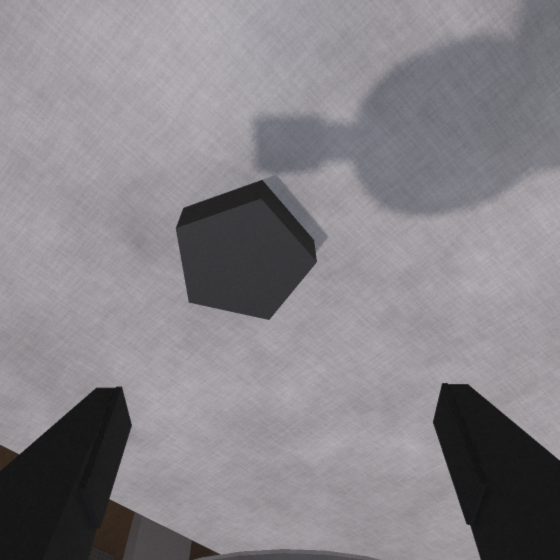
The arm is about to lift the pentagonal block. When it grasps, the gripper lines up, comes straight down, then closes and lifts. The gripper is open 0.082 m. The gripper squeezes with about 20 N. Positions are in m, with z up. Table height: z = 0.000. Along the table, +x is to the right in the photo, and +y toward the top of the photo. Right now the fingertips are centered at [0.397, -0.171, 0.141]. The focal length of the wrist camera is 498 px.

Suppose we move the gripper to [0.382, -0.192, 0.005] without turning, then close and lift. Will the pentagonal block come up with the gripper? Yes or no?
Yes
